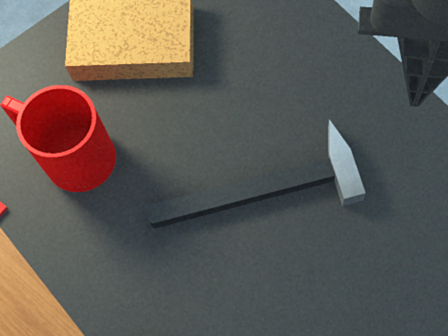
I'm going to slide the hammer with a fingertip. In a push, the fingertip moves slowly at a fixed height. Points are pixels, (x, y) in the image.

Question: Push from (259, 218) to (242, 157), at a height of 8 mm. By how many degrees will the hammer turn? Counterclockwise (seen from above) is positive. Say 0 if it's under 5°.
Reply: -32
